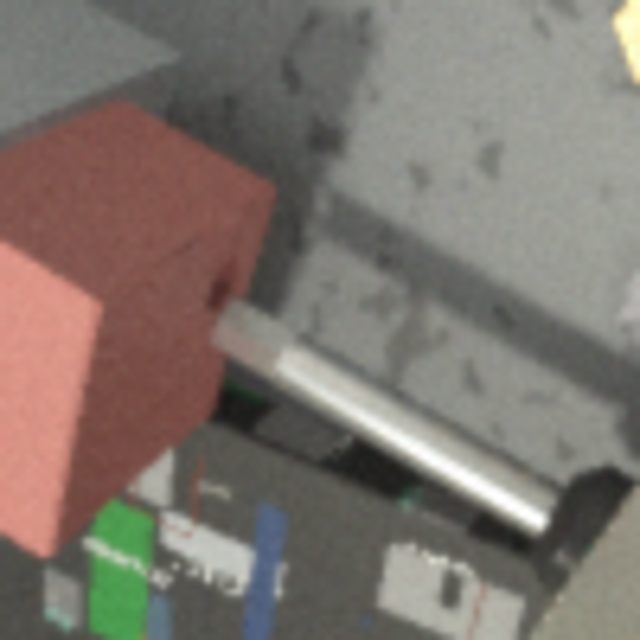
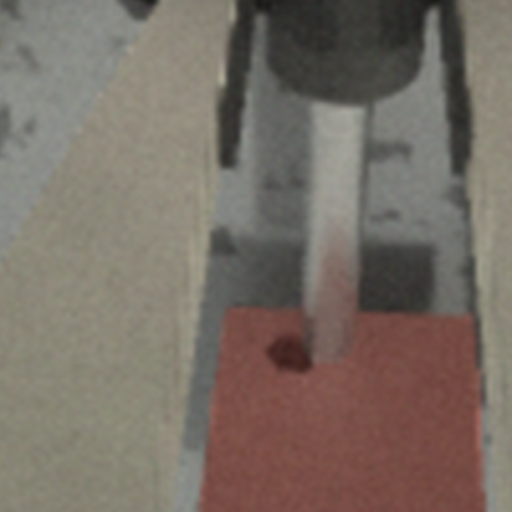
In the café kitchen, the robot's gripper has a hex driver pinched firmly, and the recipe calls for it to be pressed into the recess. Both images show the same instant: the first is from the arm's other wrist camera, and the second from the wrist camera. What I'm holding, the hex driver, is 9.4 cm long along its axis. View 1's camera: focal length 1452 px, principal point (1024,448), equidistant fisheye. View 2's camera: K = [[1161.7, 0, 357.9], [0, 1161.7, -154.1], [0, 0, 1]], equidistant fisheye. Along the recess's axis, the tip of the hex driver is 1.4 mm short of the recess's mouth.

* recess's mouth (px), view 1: (224,283)
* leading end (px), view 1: (224,319)
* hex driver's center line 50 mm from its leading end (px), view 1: (565,520)
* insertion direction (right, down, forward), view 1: [-0.86, -0.47, -0.19]
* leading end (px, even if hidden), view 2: (327,347)
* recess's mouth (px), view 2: (294,352)
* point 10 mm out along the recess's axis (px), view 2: (293,307)
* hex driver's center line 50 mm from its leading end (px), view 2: (343,63)
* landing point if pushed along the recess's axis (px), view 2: (327,353)
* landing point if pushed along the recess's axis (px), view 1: (215,313)
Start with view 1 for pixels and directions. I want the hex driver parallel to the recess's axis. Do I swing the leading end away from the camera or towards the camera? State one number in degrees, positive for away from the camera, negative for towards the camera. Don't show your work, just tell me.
+1
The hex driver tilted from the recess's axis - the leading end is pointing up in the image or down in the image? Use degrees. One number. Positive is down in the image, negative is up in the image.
-1
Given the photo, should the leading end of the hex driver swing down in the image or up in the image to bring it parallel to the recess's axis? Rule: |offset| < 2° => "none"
none
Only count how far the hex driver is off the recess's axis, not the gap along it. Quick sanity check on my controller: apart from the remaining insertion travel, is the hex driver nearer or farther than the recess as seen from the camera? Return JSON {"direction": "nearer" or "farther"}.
{"direction": "farther"}
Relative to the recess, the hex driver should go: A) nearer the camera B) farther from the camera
A
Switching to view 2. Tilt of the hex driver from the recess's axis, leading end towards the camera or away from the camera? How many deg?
0°
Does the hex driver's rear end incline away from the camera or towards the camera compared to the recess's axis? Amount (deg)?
0°
